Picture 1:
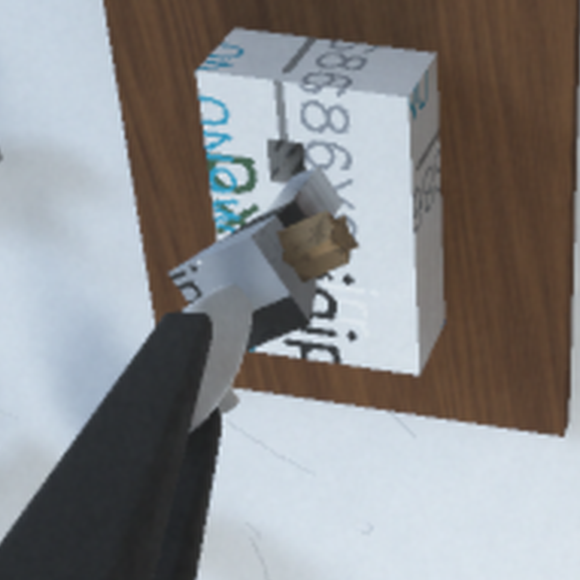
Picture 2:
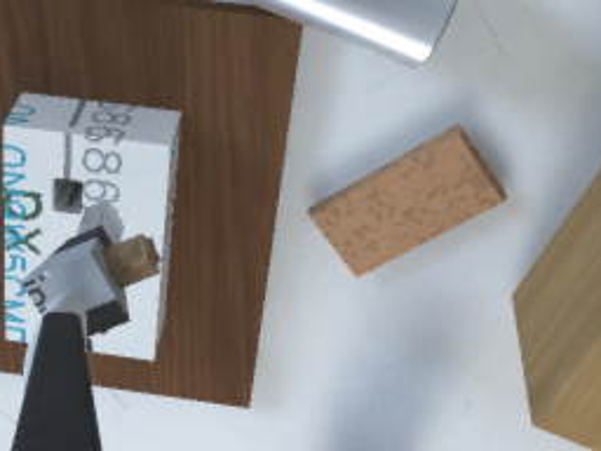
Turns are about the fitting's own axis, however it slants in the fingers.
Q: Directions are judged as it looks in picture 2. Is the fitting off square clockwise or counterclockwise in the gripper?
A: counterclockwise

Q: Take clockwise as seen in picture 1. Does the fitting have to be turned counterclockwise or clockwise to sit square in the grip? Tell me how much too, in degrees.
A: 31.2 deg clockwise

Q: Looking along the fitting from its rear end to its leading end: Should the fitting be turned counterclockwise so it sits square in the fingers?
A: no

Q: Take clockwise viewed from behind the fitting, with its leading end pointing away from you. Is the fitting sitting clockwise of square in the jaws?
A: no
